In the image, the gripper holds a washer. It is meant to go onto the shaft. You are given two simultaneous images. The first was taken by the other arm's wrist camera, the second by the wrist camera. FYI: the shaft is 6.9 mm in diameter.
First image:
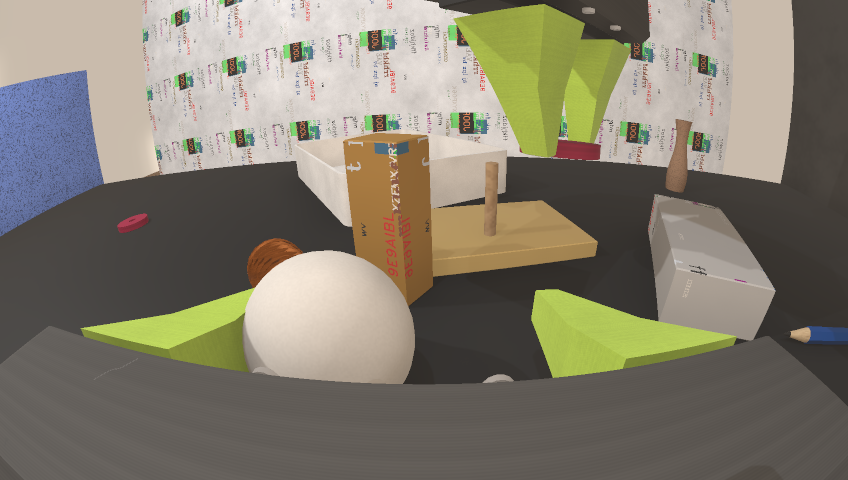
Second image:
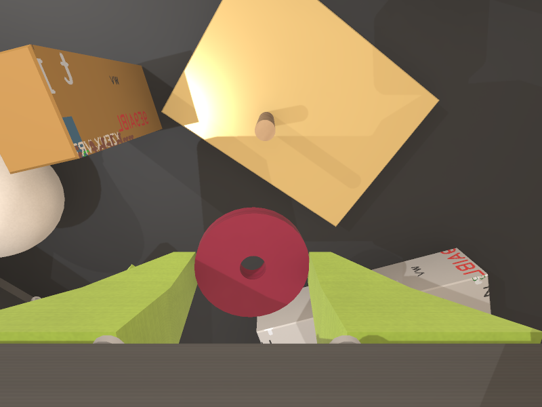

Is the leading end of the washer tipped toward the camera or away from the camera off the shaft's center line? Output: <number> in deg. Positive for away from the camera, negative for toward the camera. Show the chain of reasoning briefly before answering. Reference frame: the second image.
Leading end at (252, 258)
10 mm back along its center line: (253, 273)
If it were straight, that would be at (250, 274)
The difference has a component of 1.7 px toward the camera
At about 2.78 px/mm, that's 1.7 / 2.78 = 0.6 mm
Its tail end leans asin(0.6 / 10) = 3° that way, so its leading end points away from the camera
Answer: 3
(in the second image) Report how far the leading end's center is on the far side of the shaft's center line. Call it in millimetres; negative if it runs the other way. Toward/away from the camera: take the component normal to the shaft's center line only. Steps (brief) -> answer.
The second image: leading end at (252, 258), shaft at (265, 130)
The first image: leading end at (559, 154), shaft at (492, 163)
Let g be the gap along the axis, d the offset away from the second image's camera, and s the offset to the right in the second image
s ≈ 0.3 mm
In the second image it looks 42.8 mm out along the axis: 0.12 g + 0.99 d - 0.01 s = 42.8
In the first image it looks 5.2 mm out along the axis: 0.98 g - 0.14 d + 0.15 s = 5.2
Solving: g = 11.2 mm, d = 41.9 mm
Answer: 41.9
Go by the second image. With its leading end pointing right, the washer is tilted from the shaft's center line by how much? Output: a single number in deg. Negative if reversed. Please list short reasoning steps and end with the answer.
Leading end at (252, 258)
10 mm back along its center line: (253, 273)
If it were straight, that would be at (250, 274)
The difference has a component of 2.8 px right
At about 3.21 px/mm, that's 2.8 / 3.21 = 0.9 mm
Its tail end leans asin(0.9 / 10) = 5° that way, so its leading end points left
Answer: -5
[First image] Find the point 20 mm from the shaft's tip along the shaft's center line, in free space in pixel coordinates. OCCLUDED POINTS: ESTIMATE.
(492, 126)
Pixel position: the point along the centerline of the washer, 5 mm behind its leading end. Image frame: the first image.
(560, 143)
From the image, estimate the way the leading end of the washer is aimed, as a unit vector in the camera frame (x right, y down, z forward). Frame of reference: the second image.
[-0.10, -0.29, 0.95]
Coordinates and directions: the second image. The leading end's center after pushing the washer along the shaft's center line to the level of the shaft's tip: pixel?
(253, 243)
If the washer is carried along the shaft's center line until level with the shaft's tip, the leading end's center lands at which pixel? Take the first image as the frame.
(557, 179)
